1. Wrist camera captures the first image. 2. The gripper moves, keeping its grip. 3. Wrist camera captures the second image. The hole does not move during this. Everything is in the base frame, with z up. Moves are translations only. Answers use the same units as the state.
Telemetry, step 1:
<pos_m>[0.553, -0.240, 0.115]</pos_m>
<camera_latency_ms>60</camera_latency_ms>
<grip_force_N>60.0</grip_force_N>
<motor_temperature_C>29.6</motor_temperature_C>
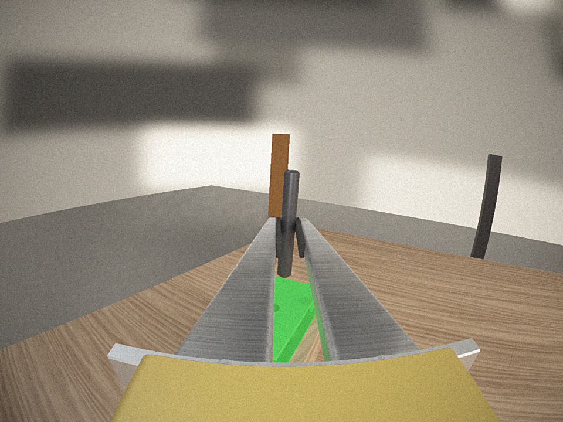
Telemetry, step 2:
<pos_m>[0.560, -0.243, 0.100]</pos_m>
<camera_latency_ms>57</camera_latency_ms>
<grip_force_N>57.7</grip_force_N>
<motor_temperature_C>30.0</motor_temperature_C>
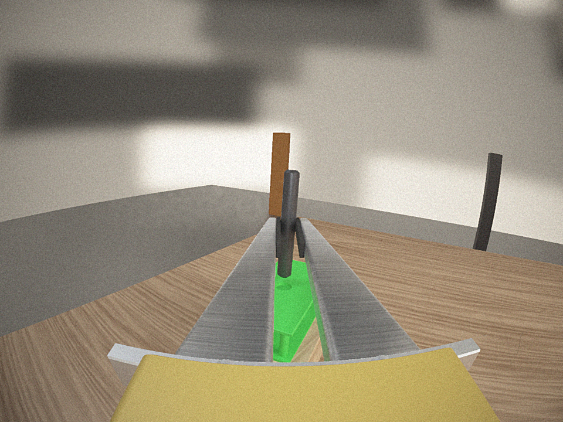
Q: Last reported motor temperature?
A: 30.0 C
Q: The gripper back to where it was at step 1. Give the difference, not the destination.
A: [-0.007, 0.003, 0.015]
